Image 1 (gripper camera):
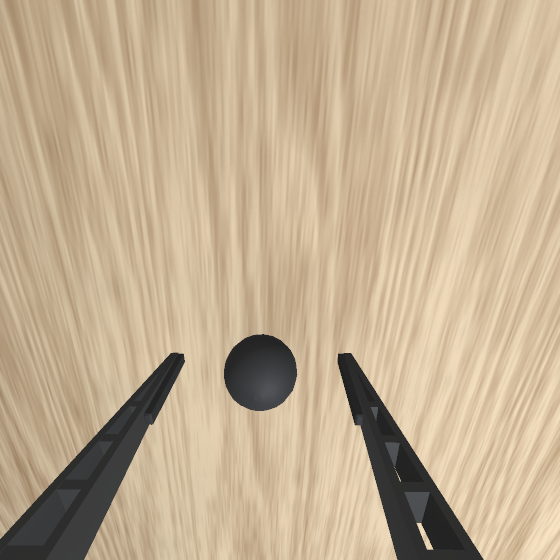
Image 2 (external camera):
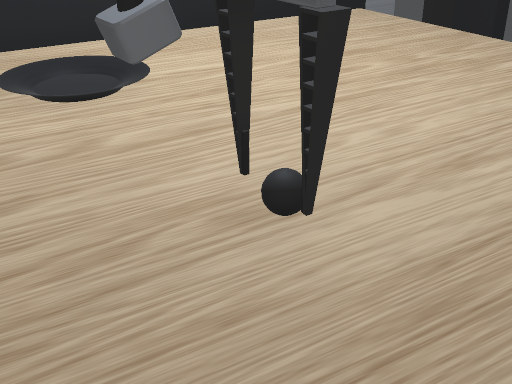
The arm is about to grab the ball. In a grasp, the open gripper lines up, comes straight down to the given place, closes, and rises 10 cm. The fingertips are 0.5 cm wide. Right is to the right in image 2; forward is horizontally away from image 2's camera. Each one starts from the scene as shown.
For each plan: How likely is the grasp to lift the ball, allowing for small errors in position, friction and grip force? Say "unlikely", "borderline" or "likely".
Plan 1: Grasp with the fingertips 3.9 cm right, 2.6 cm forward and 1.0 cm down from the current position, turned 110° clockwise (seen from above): unlikely
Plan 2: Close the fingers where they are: borderline
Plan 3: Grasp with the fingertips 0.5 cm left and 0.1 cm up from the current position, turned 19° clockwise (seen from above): unlikely
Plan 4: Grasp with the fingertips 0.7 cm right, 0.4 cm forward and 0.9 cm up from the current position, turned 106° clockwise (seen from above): unlikely
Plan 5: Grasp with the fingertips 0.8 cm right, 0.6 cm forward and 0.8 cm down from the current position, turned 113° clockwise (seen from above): likely
